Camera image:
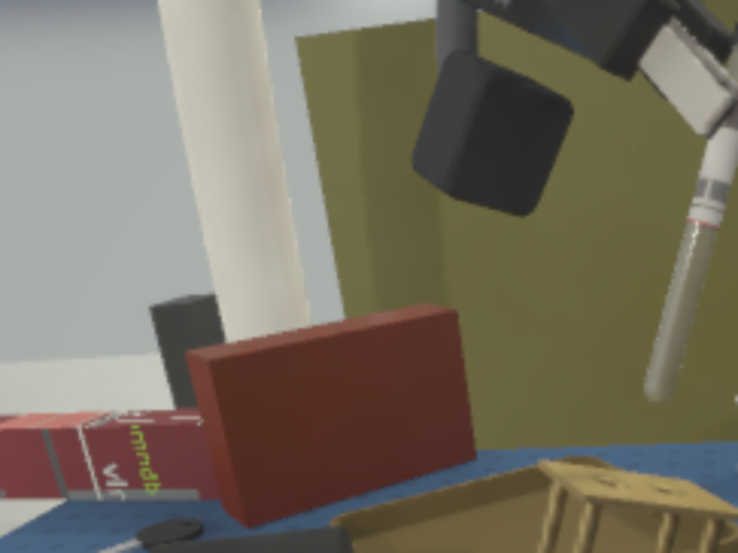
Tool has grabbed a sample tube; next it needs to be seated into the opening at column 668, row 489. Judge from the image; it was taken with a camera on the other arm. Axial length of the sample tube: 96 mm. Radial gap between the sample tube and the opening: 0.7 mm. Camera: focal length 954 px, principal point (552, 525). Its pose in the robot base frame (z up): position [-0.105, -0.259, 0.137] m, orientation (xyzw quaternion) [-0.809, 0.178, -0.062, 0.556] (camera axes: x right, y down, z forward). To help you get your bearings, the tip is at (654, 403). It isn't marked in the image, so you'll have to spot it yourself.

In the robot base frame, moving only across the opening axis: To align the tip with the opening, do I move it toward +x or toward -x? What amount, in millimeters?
2.4 mm +x

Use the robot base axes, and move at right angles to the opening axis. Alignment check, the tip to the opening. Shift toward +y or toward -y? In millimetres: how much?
14.1 mm -y

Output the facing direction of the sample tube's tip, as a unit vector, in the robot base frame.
[-0.36, -0.02, -0.93]

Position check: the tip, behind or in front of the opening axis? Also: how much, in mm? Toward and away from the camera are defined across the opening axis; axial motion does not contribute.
Can't tell exactly from this view: probably between 2.0 mm behind and 20.0 mm behind. A closer look or another angle would help.

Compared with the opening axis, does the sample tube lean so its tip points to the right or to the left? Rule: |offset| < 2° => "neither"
neither

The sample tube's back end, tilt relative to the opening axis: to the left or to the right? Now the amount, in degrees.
1° right

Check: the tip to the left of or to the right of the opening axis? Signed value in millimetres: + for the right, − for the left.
-9.3

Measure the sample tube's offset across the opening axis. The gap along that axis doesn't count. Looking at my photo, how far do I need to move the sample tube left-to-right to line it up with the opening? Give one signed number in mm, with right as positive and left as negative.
+9.3 mm

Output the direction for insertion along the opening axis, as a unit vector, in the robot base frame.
[-0.33, 0.00, -0.94]

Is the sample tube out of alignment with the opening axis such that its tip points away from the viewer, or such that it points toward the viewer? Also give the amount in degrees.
2° toward

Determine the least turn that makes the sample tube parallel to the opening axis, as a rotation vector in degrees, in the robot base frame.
[1, -2, 0]
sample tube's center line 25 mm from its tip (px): (679, 312)
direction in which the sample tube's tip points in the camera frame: [-0.24, 0.94, 0.23]
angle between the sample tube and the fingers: 58°
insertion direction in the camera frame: [-0.22, 0.94, 0.25]

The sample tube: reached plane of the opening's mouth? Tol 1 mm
no
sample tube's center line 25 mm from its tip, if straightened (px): (677, 312)
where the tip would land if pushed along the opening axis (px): (637, 474)
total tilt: 2°
